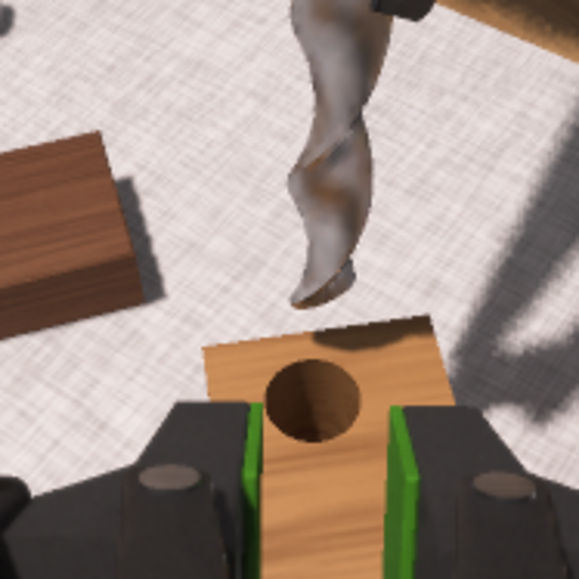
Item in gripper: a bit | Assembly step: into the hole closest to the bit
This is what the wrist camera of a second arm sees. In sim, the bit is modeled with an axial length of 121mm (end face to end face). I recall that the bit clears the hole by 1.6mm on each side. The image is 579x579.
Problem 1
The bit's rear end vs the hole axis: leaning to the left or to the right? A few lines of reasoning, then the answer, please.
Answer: Leading end at (322, 288)
50 mm back along its center line: (338, 55)
If it were straight, that would be at (327, 51)
The difference has a component of 10.8 px to the right
At about 8.04 px/mm, that's 10.8 / 8.04 = 1.3 mm
Its rear end leans asin(1.3 / 50) = 1° that way, so its leading end points to the left
=> right
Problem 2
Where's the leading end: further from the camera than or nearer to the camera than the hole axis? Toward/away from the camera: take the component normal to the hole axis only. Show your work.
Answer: Leading end at (322, 288), hole at (312, 400)
Gap along the axis ≈ 12.2 mm
Pushed straight in, it lands at (321, 331)
Its miss has a component of 68.8 px further from the camera
Scale that way ≈ 5.1 px/mm
Offset = 68.8 / 5.1 = 13.5 mm
=> further
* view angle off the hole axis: 31°
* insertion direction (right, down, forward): [0.03, 0.57, 0.82]
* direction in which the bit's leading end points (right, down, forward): [0.01, 0.56, 0.83]
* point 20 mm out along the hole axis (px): (313, 330)
